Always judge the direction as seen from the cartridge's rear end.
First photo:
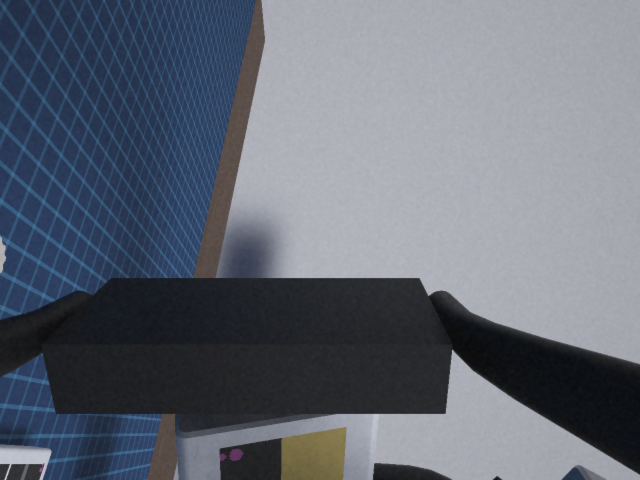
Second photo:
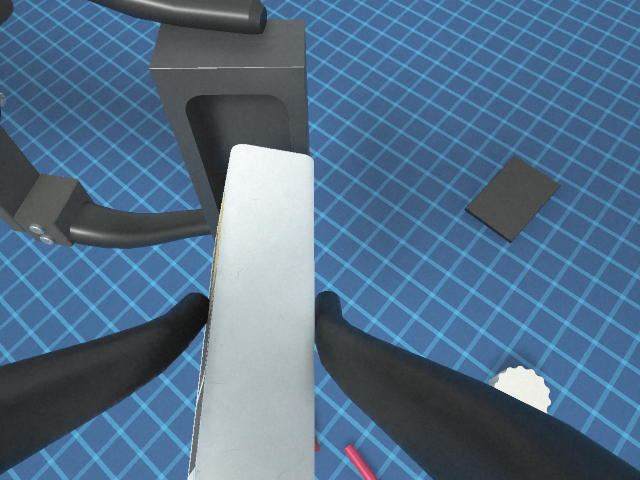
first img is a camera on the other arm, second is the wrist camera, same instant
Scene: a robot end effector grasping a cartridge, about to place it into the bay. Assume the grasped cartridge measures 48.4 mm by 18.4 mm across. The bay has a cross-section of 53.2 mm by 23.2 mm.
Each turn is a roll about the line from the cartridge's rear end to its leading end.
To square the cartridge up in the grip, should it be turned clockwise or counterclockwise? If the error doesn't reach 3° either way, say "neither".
counterclockwise
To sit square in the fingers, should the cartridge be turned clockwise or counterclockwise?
counterclockwise
